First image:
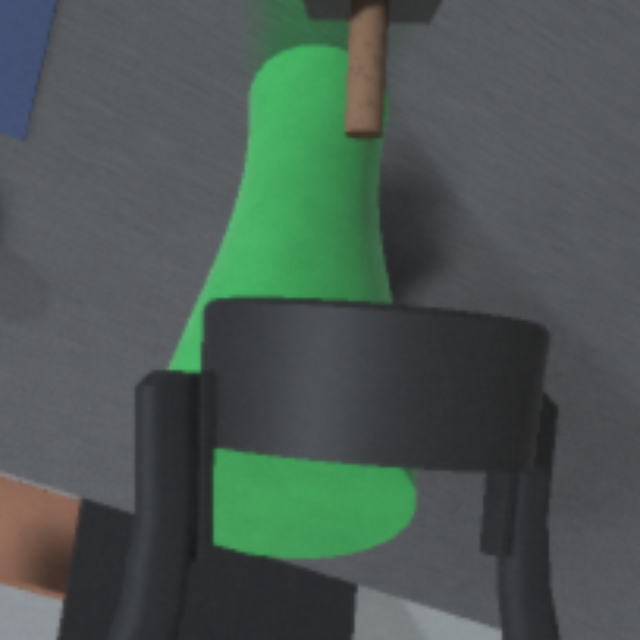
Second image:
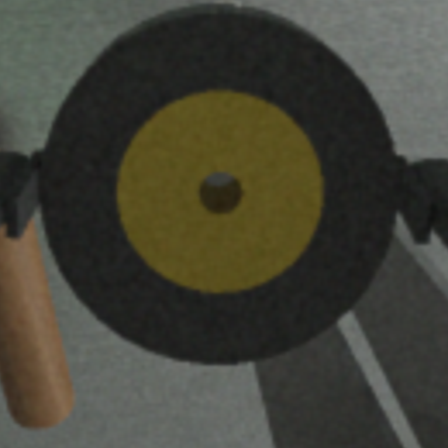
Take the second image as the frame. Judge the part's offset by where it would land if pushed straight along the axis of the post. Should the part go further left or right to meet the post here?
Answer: right

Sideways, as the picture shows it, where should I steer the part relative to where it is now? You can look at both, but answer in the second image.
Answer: Further right

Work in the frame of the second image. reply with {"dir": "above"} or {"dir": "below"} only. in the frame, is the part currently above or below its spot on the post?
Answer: {"dir": "below"}

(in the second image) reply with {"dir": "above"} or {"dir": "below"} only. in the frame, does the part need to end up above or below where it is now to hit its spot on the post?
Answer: {"dir": "above"}

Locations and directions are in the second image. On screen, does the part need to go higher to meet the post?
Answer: Yes

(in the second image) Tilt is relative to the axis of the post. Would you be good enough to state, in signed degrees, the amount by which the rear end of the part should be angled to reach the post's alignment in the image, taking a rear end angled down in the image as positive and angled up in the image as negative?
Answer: +3°

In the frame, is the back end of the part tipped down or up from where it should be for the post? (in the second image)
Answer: up

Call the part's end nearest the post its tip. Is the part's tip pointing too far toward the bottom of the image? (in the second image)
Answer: Yes
